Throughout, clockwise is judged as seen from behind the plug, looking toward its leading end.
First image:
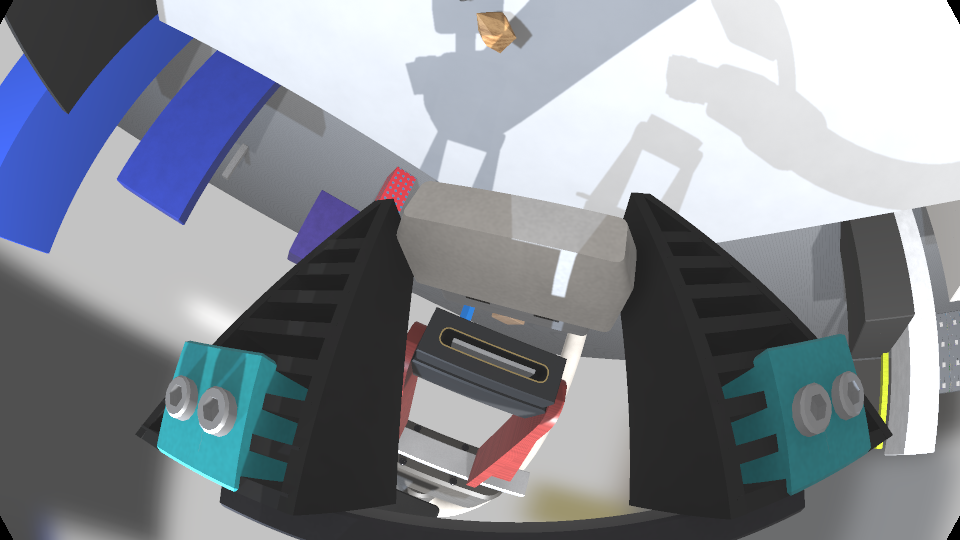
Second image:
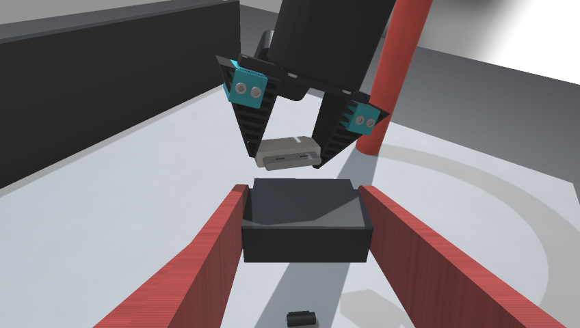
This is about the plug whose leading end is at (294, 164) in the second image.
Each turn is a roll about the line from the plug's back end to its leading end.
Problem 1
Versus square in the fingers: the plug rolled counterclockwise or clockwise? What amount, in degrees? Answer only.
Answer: 18° clockwise
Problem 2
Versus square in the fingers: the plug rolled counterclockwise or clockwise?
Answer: clockwise
